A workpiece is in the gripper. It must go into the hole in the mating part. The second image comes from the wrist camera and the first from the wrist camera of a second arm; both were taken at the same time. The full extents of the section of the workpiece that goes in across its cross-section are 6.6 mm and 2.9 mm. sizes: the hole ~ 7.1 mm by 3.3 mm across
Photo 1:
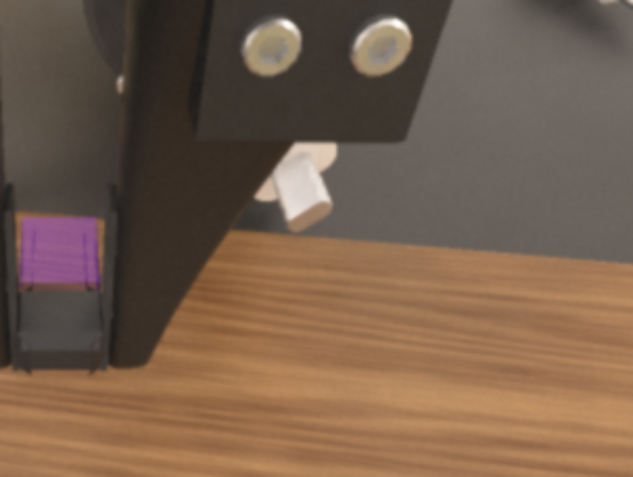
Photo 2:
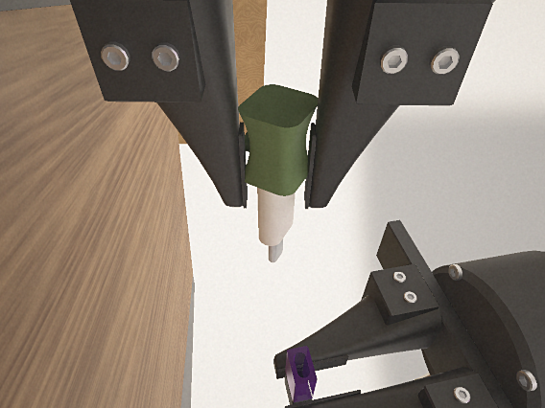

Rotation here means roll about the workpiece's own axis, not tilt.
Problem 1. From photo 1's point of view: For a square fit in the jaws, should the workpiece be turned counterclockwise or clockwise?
clockwise
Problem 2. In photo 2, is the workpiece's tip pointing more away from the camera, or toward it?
away
